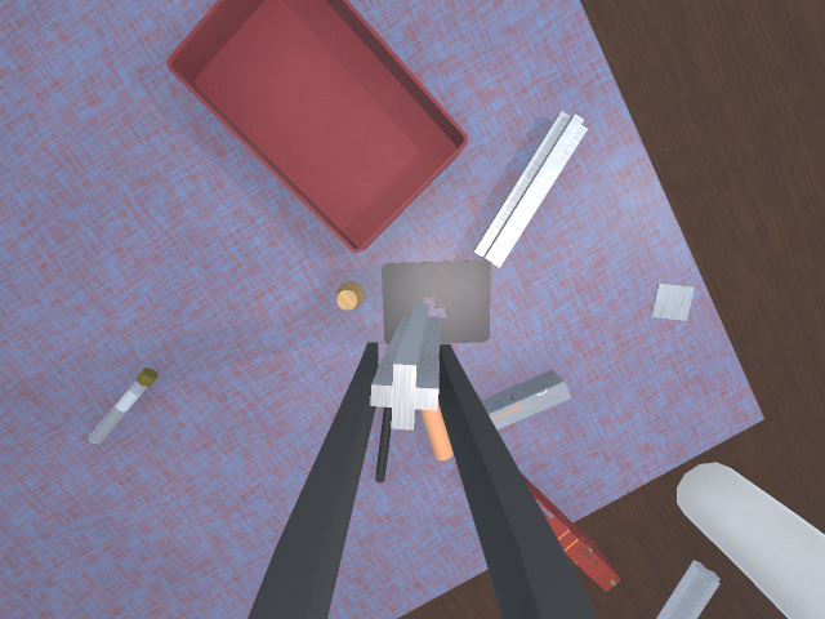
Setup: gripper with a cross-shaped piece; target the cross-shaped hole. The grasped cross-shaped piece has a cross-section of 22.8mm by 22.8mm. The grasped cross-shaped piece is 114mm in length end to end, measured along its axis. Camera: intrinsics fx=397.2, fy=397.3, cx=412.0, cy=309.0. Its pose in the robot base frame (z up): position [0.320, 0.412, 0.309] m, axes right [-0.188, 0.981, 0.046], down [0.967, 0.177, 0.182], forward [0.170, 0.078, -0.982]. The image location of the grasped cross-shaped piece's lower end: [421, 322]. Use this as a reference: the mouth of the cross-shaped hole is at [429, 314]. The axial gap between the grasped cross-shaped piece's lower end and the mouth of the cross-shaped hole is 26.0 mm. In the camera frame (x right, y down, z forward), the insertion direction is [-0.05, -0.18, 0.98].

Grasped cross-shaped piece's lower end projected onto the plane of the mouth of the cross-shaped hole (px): [418, 313]

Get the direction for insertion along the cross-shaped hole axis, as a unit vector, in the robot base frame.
[0.00, 0.00, -1.00]

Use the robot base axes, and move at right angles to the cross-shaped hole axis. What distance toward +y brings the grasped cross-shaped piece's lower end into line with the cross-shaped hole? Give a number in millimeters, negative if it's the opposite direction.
7.3

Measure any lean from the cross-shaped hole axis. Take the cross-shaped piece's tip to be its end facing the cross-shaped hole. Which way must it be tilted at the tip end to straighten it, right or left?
left

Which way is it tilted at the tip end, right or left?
right

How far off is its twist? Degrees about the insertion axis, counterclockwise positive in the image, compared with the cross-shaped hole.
-4

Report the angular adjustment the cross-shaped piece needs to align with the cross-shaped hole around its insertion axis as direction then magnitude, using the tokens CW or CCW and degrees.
CCW 4

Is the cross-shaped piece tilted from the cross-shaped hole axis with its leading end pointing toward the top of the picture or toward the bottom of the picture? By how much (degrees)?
0 deg

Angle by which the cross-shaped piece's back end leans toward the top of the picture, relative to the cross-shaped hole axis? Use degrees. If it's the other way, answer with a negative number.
0

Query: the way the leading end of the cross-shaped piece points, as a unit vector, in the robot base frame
[-0.03, 0.12, -0.99]
